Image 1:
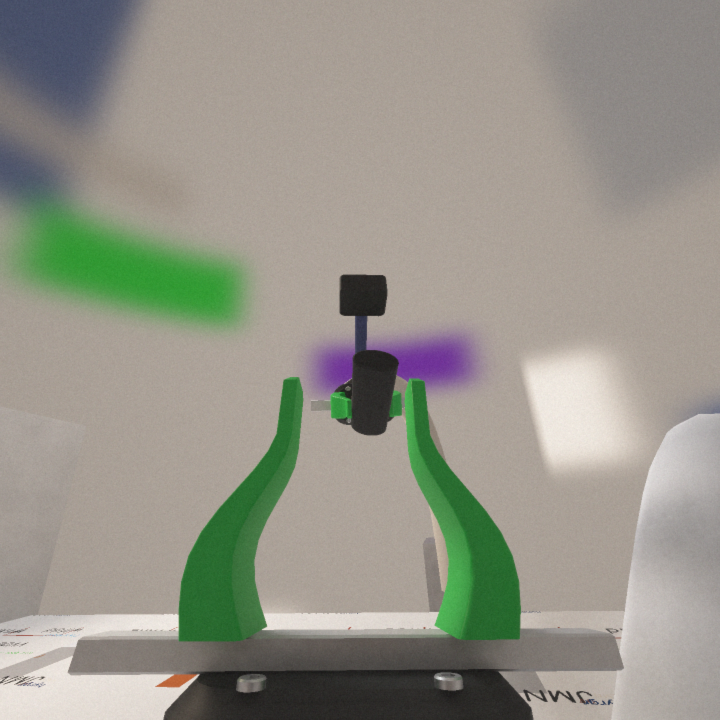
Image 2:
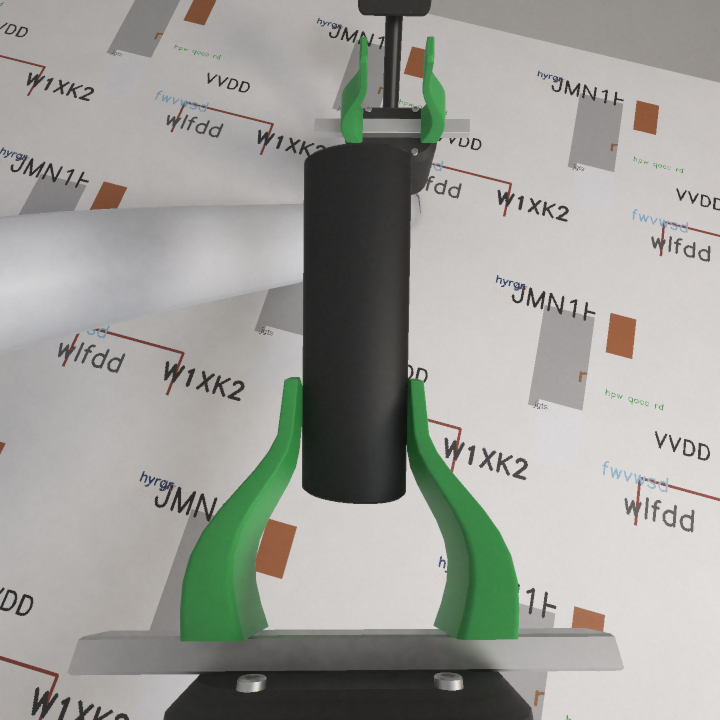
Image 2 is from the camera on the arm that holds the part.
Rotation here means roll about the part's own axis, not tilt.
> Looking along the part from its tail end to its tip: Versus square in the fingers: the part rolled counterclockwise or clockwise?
counterclockwise
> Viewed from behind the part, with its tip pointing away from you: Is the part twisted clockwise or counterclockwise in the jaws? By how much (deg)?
counterclockwise, 11.5°
